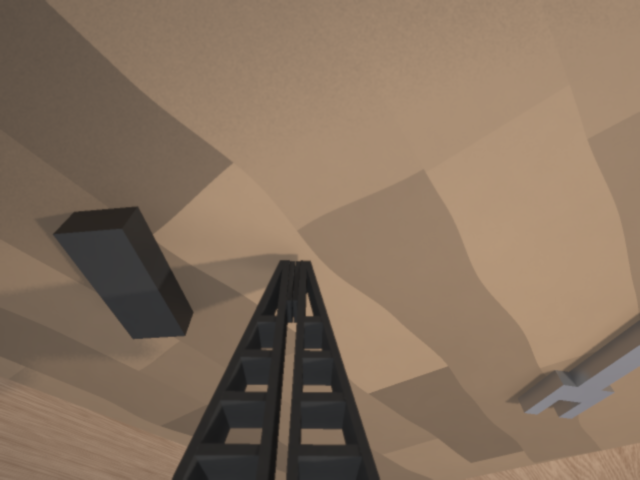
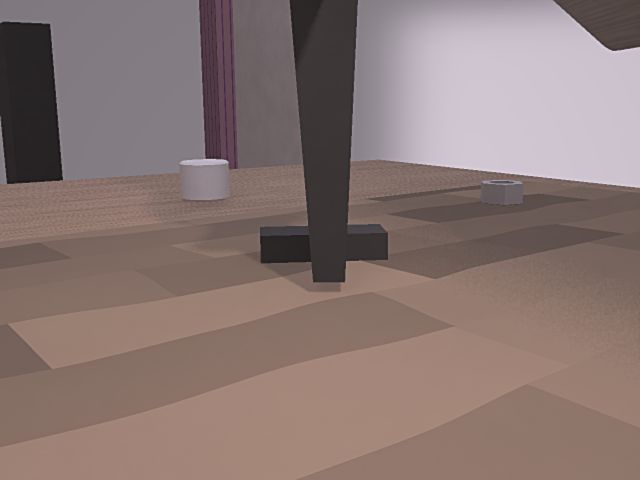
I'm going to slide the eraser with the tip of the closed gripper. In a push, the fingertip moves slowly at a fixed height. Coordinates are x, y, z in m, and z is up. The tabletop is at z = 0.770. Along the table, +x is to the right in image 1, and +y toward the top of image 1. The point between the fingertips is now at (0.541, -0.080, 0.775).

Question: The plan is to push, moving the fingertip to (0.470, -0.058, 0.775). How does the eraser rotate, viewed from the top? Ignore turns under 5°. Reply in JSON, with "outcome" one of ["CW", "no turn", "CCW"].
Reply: {"outcome": "CCW"}
